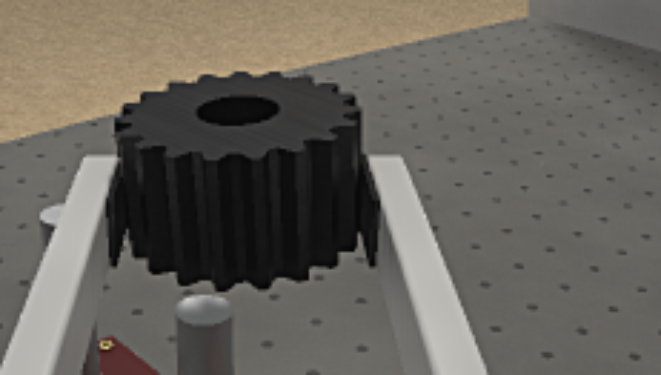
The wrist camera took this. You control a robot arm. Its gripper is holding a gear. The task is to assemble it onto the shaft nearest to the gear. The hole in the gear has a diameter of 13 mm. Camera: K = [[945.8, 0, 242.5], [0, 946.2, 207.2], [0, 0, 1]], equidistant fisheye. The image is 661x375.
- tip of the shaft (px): [204, 309]
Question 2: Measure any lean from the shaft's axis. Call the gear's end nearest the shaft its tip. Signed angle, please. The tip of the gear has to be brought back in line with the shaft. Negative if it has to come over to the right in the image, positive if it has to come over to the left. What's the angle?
3°
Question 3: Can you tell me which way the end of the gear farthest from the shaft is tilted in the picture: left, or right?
Left
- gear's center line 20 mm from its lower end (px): [237, 115]
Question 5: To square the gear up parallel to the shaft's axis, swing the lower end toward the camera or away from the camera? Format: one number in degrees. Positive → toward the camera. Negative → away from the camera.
2
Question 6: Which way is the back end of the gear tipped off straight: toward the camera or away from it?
The back end is tipped toward the camera.
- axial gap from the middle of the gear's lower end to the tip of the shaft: 16 mm
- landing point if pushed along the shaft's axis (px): [244, 315]
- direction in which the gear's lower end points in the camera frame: [0.05, 0.89, 0.45]
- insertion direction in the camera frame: [0.00, 0.91, 0.42]
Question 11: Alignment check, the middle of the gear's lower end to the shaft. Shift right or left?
left
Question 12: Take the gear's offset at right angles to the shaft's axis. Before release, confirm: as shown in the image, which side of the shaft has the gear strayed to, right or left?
Right
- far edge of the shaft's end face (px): [204, 295]
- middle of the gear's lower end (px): [244, 230]
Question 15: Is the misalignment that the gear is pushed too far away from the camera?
No
